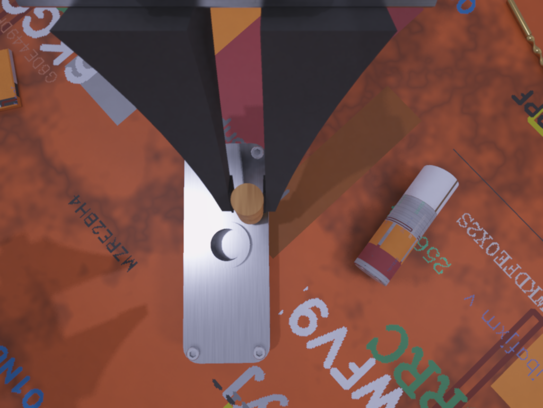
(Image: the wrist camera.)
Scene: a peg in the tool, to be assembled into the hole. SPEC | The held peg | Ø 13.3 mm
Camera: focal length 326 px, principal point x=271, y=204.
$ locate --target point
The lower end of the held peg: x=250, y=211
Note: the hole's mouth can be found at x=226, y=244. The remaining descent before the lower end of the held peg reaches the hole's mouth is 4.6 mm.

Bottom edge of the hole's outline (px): x=226, y=261
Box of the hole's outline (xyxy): [210, 228, 242, 261]
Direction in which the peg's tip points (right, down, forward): [-0.03, 0.16, 0.99]
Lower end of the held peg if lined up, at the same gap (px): x=225, y=245
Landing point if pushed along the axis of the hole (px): x=250, y=212
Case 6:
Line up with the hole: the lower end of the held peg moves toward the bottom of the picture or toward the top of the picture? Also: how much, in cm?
Down, 1.70 cm
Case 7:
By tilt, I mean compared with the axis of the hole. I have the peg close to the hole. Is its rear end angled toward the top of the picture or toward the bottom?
Top
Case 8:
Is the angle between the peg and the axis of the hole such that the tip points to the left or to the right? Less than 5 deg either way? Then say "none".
none
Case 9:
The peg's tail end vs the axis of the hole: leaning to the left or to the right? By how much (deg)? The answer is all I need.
Right, 2 deg
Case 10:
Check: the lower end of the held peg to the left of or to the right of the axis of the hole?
Right
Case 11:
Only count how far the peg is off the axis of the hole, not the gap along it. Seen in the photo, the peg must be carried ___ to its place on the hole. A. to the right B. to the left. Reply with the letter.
B
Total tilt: 5 deg
